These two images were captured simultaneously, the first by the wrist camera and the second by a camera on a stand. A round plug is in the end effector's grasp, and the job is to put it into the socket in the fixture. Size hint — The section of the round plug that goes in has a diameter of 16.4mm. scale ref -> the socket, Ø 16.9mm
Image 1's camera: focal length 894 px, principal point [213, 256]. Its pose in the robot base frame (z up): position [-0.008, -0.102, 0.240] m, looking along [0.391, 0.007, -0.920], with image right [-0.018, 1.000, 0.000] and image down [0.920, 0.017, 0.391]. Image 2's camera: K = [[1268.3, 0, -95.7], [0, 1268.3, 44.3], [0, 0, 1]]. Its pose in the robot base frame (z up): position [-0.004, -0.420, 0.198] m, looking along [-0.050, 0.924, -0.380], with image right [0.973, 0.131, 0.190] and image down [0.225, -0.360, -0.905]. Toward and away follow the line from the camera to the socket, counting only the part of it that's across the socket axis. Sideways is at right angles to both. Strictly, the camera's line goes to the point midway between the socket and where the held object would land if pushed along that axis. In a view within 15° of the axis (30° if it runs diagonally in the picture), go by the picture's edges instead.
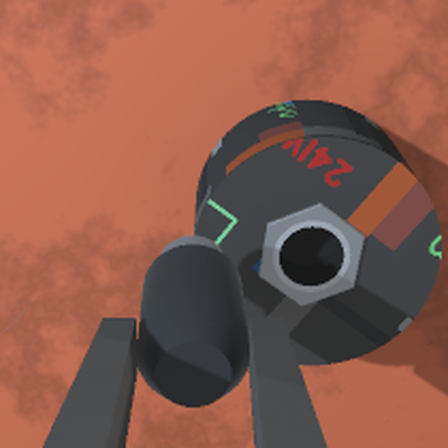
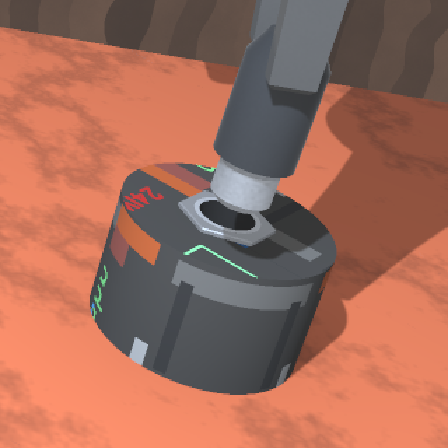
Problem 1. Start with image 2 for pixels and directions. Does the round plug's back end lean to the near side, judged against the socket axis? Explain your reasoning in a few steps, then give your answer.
If it were straight, the round plug would be seen about 65° from end-on
It's seen about 67° from end-on
Its back end leans 67 - 65 = 2° to the far side, so its tip points to the near side
So: No
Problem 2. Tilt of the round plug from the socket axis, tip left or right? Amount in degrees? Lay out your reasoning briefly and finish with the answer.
Tip at [237, 202]
30 mm back along its center line: [272, 103]
If it were straight, that would be at [270, 104]
The difference has a component of 1.8 px right
At about 3.97 px/mm, that's 1.8 / 3.97 = 0.5 mm
Its back end leans asin(0.5 / 30) = 1° that way, so its tip points left
So: 1 degree left
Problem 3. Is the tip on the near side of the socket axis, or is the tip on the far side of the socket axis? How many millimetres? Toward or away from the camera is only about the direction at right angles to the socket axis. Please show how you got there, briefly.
Image 2: tip at [237, 202], socket at [227, 215]
Image 1: tip at [192, 263], socket at [311, 256]
Let g be the gap along the axis, d the offset away from image 2's camera, and s the offset to the right in image 2
s ≈ 1.6 mm
In image 2 it looks 4.1 mm out along the axis: 0.9 g + 0.44 d = 4.1
In image 1 it looks -27.6 mm across the axis (right is positive): 0.86 d - 0.51 s = -27.6
Solving: g = 19.8 mm, d = -31.1 mm
So: 31.1 mm to the near side
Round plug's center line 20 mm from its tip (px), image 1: [192, 302]
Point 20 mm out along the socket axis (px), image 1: [320, 289]
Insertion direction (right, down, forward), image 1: [0.00, -0.39, 0.92]
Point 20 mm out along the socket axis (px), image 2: [246, 156]
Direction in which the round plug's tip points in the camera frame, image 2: [-0.22, 0.91, 0.36]
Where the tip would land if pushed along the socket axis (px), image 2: [217, 263]
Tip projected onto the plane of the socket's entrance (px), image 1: [193, 232]
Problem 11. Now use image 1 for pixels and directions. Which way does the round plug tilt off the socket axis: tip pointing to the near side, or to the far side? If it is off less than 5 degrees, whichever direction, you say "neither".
neither
